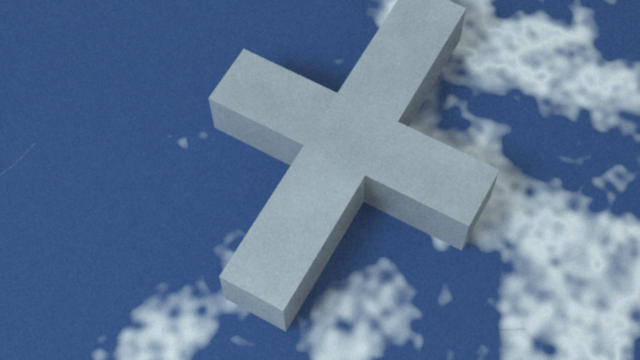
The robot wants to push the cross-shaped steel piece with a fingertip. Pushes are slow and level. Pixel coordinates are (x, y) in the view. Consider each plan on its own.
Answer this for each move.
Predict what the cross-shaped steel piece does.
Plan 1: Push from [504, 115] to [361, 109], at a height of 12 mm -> It slides, and turns counterclockwise by about 20° (seen from above).
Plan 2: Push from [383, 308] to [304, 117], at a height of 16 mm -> It slides, and turns clockwise by about 25° (seen from above).
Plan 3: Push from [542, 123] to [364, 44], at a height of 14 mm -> It slides, and turns counterclockwise by about 30° (seen from above).
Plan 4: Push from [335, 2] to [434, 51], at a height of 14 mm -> It slides, and turns clockwise by about 20° (seen from above).
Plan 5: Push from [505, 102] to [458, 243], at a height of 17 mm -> It slides, and turns clockwise by about 30° (seen from above).
